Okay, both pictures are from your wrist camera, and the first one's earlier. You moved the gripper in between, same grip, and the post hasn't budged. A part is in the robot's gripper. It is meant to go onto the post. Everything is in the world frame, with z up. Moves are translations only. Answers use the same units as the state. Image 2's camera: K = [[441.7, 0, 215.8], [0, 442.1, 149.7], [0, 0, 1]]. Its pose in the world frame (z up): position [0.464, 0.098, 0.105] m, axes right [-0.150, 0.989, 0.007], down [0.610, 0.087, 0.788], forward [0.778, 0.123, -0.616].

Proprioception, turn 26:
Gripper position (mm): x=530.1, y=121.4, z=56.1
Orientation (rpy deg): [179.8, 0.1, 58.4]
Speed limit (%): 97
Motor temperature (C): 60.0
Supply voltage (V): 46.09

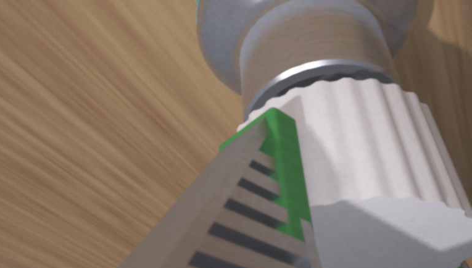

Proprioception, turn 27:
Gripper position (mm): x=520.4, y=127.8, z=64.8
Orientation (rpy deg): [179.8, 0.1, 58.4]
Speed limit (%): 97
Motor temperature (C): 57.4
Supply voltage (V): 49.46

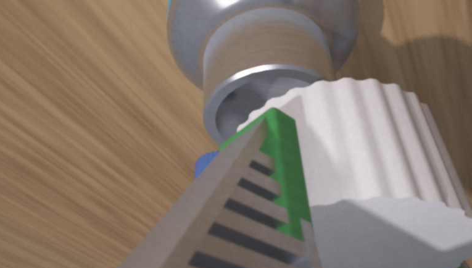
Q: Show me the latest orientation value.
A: [179.8, 0.1, 58.4]
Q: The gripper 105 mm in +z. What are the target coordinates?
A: x=520.4, y=127.8, z=169.8
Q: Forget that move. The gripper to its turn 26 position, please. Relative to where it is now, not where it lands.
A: x=9.7, y=-6.4, z=-8.7
